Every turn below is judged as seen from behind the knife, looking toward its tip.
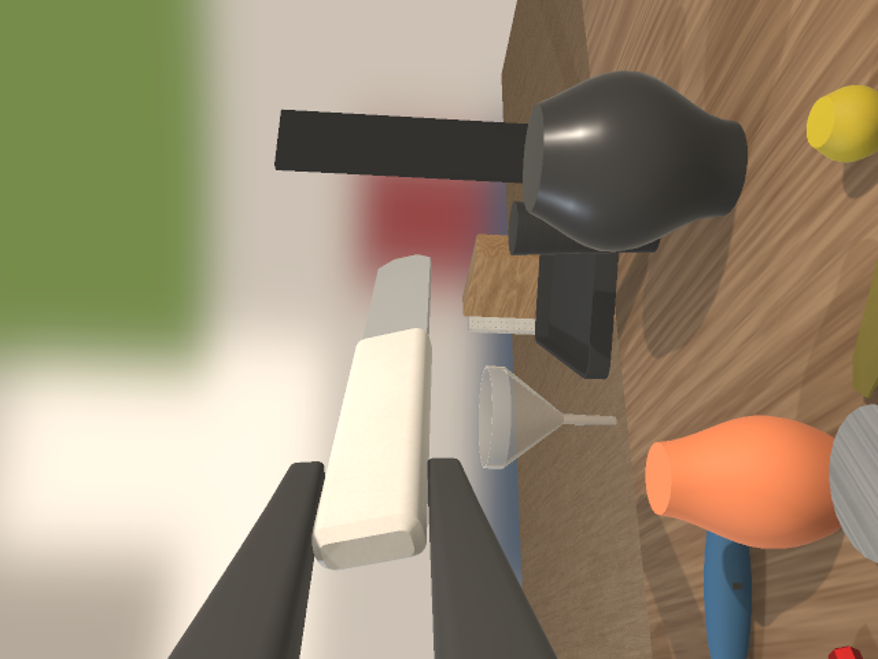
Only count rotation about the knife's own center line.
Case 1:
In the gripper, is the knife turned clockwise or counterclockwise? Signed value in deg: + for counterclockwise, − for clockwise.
13
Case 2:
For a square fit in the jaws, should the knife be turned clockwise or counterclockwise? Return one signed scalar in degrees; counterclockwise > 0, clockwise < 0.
-13
